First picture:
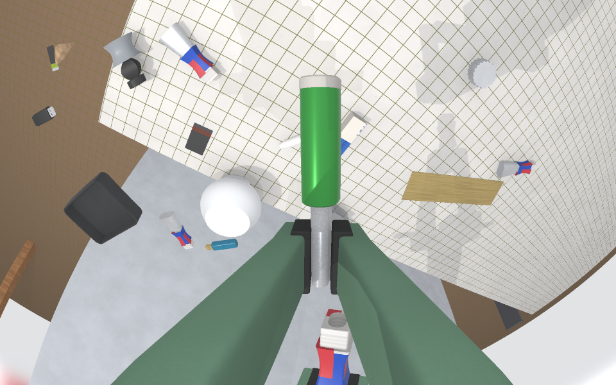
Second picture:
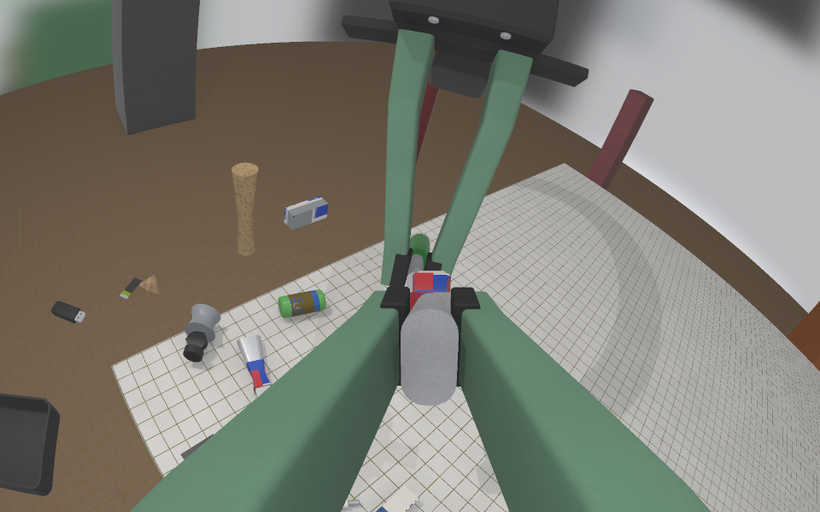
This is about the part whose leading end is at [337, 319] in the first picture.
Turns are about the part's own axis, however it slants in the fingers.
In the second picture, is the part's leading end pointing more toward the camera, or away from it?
away
